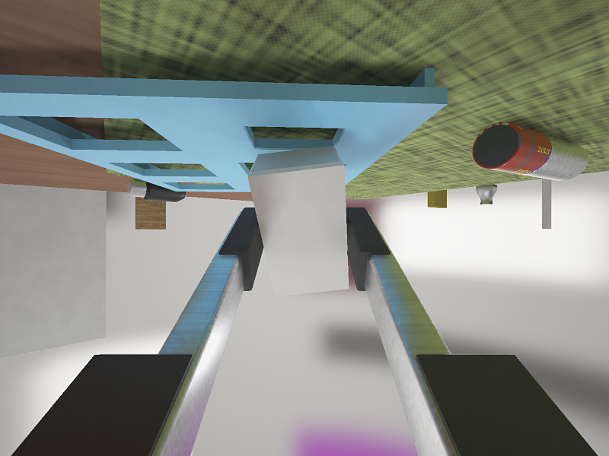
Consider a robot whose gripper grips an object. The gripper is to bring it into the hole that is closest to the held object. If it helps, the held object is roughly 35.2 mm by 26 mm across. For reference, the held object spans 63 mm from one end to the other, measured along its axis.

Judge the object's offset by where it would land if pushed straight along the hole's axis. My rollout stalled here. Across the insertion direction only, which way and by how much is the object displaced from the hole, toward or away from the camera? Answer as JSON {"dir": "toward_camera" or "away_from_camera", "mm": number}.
{"dir": "toward_camera", "mm": 3.1}
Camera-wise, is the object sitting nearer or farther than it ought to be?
nearer
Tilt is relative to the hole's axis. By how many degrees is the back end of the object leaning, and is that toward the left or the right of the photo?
7°, toward the right.
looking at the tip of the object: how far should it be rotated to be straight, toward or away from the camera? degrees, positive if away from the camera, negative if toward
+31°
